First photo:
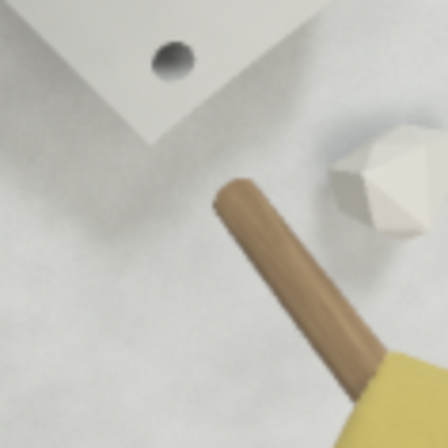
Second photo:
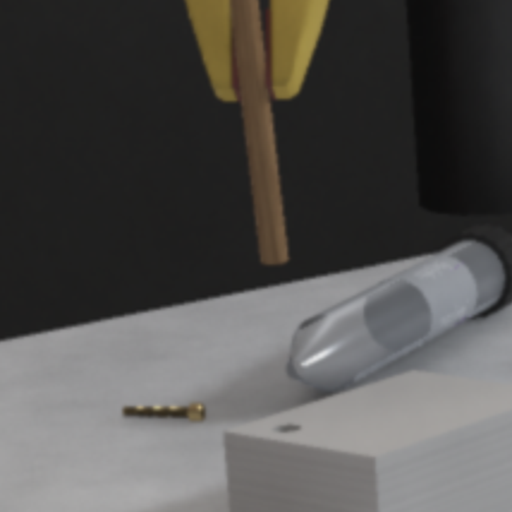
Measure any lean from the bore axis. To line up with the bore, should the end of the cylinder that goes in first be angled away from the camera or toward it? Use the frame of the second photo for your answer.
toward

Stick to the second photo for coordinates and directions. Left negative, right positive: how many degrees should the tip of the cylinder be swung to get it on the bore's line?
-2°

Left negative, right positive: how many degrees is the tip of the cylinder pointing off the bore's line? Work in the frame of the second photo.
2°

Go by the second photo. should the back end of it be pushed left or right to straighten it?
right
